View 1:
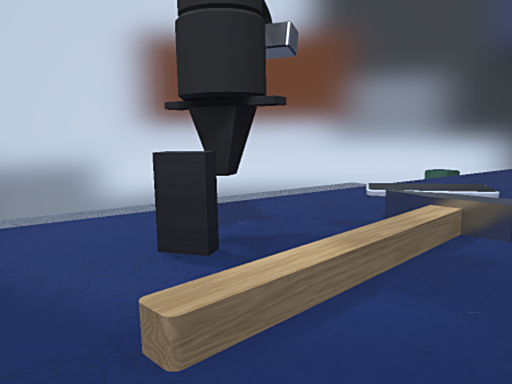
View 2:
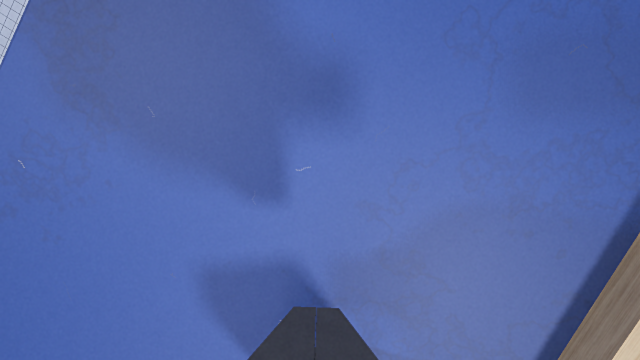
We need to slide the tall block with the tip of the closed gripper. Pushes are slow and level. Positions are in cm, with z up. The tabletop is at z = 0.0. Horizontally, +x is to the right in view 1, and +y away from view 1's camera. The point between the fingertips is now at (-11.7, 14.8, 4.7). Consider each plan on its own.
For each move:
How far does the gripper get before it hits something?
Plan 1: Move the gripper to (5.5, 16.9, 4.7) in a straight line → All the way
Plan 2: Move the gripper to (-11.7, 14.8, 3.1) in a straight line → All the way
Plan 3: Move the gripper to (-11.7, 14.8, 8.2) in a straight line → All the way
